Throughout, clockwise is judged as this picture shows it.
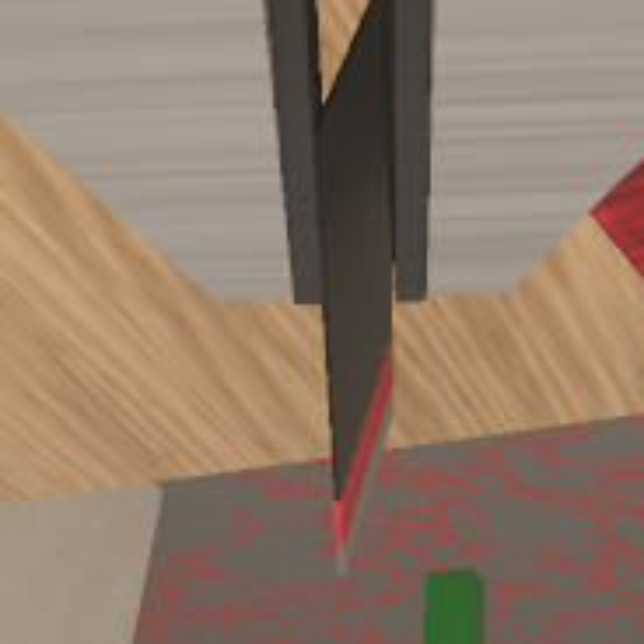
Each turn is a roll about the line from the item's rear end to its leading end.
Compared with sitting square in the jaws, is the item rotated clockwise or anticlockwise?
clockwise
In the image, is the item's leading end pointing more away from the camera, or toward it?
away
